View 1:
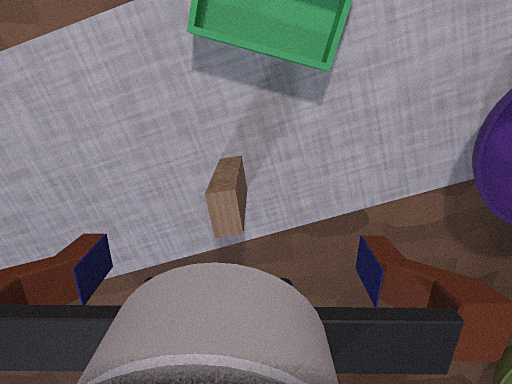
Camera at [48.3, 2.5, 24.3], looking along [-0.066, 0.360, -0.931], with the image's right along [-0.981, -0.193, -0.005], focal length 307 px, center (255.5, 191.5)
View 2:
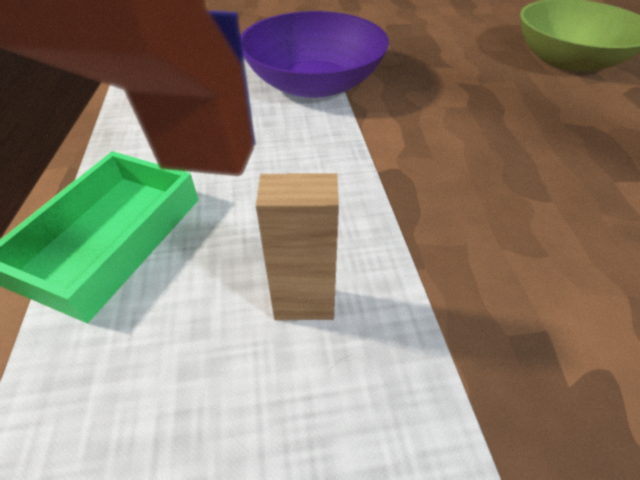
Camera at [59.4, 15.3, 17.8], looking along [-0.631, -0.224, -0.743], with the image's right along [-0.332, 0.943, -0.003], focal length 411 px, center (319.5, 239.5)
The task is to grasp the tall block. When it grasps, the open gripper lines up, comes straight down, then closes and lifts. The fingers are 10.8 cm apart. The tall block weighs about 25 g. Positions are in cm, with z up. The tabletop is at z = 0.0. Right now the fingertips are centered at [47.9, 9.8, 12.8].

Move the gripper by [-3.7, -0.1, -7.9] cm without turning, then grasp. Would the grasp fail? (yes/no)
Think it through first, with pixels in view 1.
Open fingertips: [217, 195] and [375, 196]
Their height above the table: 4.9 cm
Way in: a finger hits the tall block at [210, 221].
Answer: yes

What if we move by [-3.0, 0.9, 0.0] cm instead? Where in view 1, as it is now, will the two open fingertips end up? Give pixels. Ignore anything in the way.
[176, 278] and [414, 279]

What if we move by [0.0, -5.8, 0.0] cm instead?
[113, 118] and [406, 120]

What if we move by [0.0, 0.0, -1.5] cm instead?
[123, 233] and [348, 235]

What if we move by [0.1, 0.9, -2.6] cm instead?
[131, 237] and [335, 239]

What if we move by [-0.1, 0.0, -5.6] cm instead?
[152, 201] and [330, 202]

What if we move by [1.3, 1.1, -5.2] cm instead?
[126, 214] and [304, 215]

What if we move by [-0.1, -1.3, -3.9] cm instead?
[144, 190] and [345, 192]
